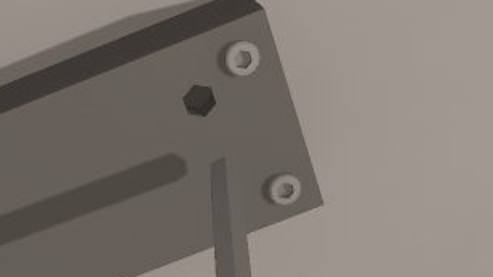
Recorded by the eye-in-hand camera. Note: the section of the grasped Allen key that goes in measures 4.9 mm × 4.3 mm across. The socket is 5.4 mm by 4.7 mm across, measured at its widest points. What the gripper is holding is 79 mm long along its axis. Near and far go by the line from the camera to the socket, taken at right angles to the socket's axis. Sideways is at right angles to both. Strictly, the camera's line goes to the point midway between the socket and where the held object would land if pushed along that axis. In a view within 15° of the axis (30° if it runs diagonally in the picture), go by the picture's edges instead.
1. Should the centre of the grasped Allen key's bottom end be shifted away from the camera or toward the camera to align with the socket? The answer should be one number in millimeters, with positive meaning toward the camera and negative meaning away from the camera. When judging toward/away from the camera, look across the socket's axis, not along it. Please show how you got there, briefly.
Leading end at [224, 169], socket at [199, 101]
Gap along the axis ≈ 7.2 mm
Pushed straight in, it lands at [217, 155]
Its miss has a component of 57.0 px away from the camera
Scale that way ≈ 6.16 px/mm
Offset = 57.0 / 6.16 = 9.3 mm
Final answer: 9.3
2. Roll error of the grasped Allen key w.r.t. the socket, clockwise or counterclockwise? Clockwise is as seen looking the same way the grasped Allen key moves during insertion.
Clockwise
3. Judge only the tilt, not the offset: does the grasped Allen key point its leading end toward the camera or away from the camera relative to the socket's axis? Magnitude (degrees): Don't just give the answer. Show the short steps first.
Leading end at [224, 169]
20 mm back along its center line: [230, 236]
If it were straight, that would be at [246, 216]
The difference has a component of 11.2 px away from the camera
At about 6.82 px/mm, that's 11.2 / 6.82 = 1.6 mm
Its back end leans asin(1.6 / 20) = 5° that way, so its leading end points toward the camera
Final answer: Toward, 5 degrees
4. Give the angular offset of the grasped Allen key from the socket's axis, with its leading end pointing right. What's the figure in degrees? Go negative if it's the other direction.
9
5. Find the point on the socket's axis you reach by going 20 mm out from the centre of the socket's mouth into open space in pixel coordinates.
[217, 137]
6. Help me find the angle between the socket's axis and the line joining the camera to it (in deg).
16 degrees
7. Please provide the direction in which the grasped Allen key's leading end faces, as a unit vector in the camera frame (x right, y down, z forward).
[0.00, -0.60, 0.80]
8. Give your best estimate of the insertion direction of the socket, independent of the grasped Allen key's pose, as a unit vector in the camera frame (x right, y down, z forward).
[-0.11, -0.47, 0.88]
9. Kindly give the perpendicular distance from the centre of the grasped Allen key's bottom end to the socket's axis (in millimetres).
9.3 mm
